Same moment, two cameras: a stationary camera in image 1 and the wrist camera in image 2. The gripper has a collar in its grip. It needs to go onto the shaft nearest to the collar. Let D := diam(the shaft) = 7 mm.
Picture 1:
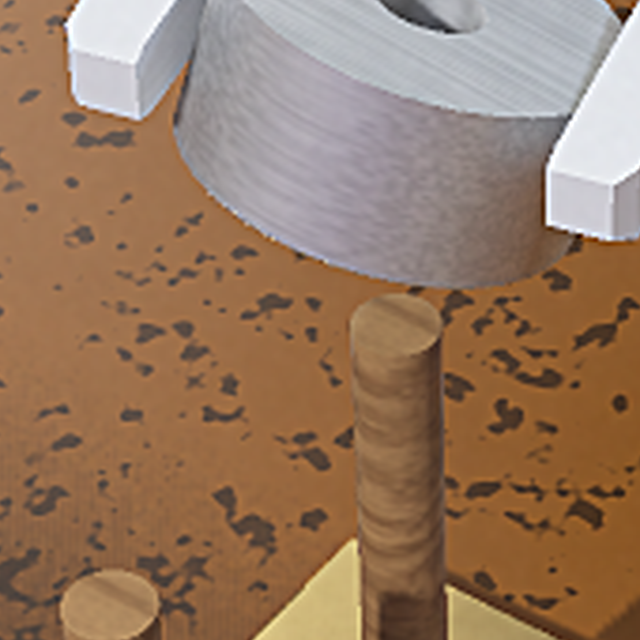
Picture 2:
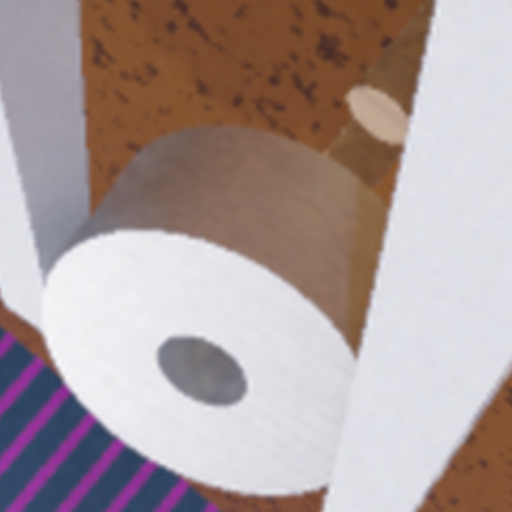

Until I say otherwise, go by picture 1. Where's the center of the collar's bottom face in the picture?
[375, 173]
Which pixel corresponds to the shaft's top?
[396, 324]
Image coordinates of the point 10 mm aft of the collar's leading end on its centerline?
[412, 56]
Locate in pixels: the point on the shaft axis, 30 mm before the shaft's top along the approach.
[387, 15]
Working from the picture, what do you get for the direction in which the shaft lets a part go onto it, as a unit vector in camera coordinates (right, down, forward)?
[0.00, 0.73, 0.69]
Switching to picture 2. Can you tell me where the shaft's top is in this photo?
[379, 115]
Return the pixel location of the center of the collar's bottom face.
[266, 261]
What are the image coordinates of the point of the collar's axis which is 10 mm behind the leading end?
[222, 336]
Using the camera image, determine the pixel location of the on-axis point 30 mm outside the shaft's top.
[182, 353]
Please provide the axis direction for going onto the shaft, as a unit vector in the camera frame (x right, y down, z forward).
[0.61, -0.74, 0.29]
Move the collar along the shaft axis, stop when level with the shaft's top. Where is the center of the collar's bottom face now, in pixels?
[375, 130]
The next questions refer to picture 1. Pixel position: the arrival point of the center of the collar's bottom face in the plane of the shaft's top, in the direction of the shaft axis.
[380, 346]
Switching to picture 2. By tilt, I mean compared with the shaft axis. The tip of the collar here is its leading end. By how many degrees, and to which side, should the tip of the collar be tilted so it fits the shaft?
6.8° to the right
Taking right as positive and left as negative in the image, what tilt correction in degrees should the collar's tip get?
6.8°
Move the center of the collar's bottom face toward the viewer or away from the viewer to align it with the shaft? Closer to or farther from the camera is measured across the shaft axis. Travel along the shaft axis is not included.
Toward
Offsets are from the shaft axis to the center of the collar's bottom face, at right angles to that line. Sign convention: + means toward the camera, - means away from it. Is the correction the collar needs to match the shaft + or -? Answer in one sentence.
The correction is +.
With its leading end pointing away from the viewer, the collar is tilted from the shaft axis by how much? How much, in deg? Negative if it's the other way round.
19.3
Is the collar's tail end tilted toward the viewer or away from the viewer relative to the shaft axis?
Toward
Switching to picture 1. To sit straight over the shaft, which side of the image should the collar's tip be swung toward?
Right
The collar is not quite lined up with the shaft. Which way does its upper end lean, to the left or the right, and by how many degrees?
To the right, 17.2°
